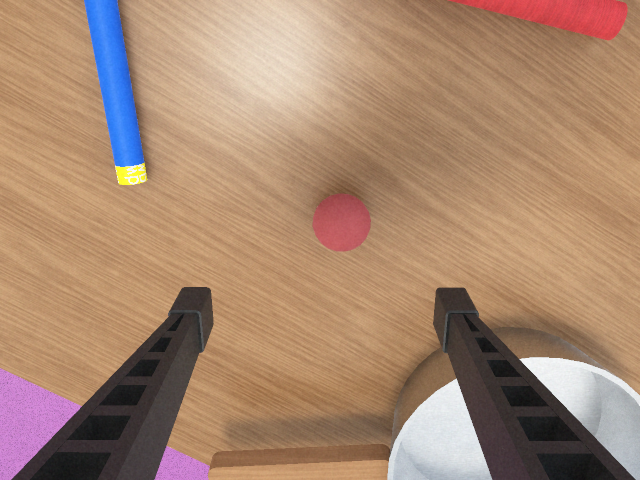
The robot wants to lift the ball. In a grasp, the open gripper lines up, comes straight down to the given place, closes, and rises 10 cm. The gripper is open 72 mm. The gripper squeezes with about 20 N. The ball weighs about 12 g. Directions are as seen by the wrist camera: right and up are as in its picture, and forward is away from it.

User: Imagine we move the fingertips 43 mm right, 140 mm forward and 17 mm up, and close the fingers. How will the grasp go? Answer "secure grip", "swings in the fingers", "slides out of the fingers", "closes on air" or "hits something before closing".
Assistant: hits something before closing

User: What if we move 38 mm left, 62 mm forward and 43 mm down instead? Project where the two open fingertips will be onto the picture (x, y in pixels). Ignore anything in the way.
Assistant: [152, 387] and [316, 388]

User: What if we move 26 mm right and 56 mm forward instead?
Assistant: [298, 291] and [466, 291]

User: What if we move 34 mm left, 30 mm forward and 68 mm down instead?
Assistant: [139, 476] and [329, 476]

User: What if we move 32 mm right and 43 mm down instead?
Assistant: [310, 438] and [531, 439]

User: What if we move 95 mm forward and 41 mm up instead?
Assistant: [250, 201] and [394, 201]

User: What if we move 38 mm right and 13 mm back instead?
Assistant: [329, 312] and [568, 312]
